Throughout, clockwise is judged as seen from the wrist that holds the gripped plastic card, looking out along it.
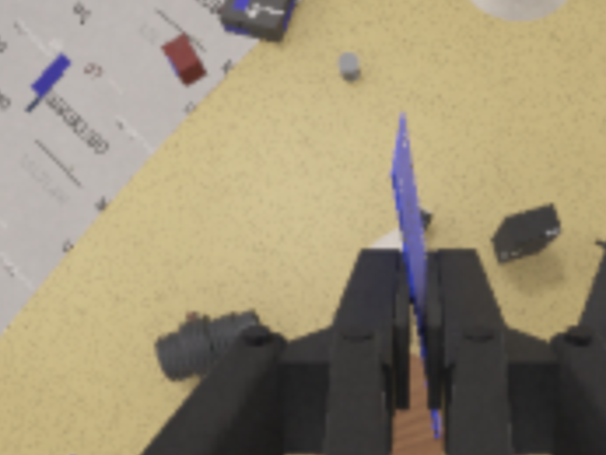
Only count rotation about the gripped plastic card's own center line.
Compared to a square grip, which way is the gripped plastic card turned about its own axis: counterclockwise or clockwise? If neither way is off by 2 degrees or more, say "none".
Counterclockwise
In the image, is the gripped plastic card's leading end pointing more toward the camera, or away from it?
Away
